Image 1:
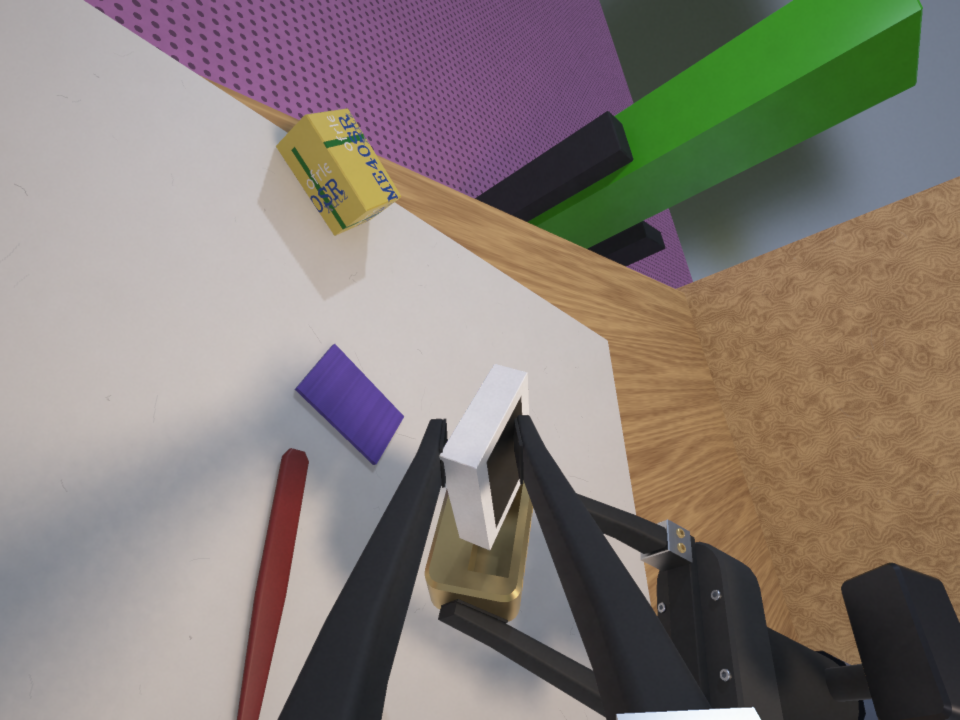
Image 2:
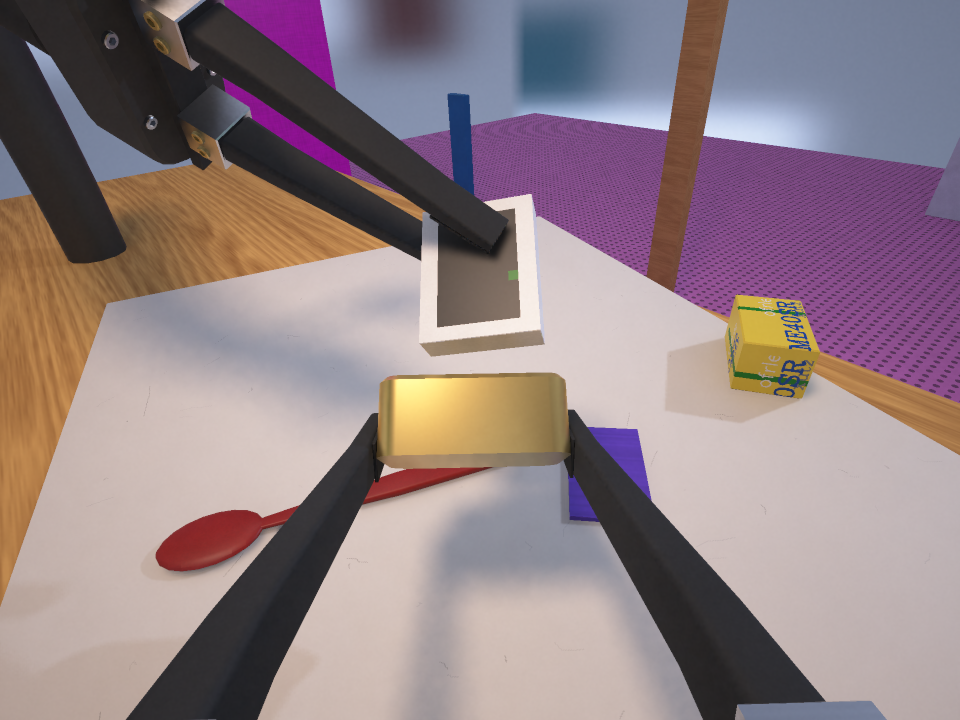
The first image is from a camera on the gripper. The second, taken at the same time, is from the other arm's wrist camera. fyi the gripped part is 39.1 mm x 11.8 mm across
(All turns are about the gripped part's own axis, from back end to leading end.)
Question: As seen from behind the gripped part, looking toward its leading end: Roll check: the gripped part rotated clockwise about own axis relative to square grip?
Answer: yes

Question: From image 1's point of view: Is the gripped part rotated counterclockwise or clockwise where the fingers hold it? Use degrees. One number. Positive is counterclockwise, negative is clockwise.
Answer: -27

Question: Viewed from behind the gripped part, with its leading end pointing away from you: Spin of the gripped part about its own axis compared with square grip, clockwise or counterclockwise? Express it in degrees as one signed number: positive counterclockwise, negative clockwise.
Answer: -27

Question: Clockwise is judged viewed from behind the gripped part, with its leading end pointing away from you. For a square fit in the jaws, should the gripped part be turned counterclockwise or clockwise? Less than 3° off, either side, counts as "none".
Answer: counterclockwise

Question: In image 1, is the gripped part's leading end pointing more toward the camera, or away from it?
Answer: away
